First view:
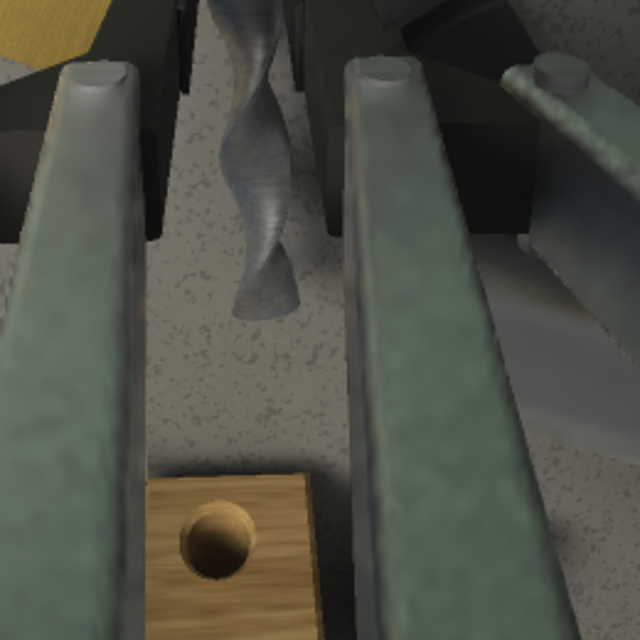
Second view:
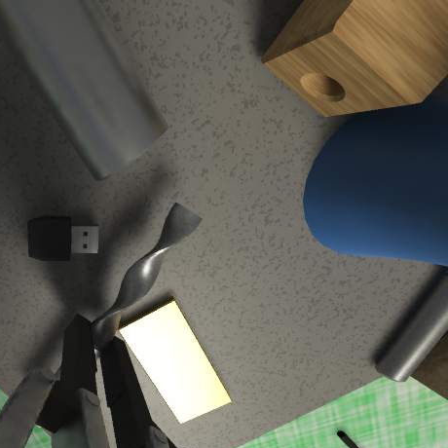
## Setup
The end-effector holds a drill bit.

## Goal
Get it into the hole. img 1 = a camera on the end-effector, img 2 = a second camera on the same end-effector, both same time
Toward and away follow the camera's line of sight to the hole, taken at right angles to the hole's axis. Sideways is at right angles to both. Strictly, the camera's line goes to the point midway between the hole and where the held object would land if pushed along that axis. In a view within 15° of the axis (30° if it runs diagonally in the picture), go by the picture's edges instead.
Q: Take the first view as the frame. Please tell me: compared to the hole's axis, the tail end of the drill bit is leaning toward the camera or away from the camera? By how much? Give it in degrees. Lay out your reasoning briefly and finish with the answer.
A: Leading end at [266, 308]
50 mm back along its center line: [247, 45]
If it were straight, that would be at [259, 45]
The difference has a component of 0.7 px away from the camera
At about 2.9 px/mm, that's 0.7 / 2.9 = 0.2 mm
Its tail end leans asin(0.2 / 50) = 0° that way
Final answer: 0°

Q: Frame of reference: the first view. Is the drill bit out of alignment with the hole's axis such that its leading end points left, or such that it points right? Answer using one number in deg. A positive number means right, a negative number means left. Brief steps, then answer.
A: Leading end at [266, 308]
50 mm back along its center line: [247, 45]
If it were straight, that would be at [259, 45]
The difference has a component of 12.1 px left
At about 6.4 px/mm, that's 12.1 / 6.4 = 1.9 mm
Its tail end leans asin(1.9 / 50) = 2° that way, so its leading end points right
Final answer: +2

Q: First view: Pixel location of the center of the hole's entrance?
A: [218, 538]

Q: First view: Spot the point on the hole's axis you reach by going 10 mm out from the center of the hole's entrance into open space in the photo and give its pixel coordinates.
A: [216, 499]

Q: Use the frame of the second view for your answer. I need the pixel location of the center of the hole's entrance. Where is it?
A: [322, 87]

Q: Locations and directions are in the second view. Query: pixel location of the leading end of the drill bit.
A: [189, 210]

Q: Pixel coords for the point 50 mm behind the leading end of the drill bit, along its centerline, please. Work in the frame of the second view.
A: [115, 312]

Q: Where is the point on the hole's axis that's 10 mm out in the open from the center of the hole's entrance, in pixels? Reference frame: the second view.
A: [298, 116]

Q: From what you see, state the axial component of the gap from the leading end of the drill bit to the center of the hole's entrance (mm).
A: 53.6 mm

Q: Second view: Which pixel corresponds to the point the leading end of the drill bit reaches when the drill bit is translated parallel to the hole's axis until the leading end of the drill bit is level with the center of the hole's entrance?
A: [299, 68]

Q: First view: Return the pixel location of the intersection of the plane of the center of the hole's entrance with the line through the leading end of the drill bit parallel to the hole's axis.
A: [271, 537]

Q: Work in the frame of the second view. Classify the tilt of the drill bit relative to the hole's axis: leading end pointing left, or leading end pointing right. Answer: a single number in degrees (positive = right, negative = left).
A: -2

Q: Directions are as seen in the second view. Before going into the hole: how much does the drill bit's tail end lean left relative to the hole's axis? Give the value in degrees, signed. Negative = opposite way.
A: -2

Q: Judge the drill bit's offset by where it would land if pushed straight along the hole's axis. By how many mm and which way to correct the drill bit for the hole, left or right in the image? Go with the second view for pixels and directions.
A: 9.5 mm right
